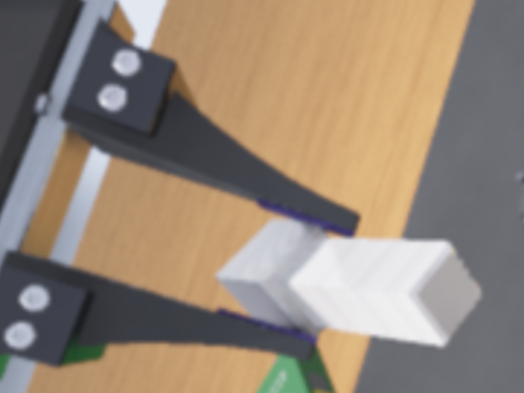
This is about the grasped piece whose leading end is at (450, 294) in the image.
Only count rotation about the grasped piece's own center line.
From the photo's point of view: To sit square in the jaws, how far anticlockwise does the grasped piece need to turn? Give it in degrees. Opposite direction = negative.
27.9
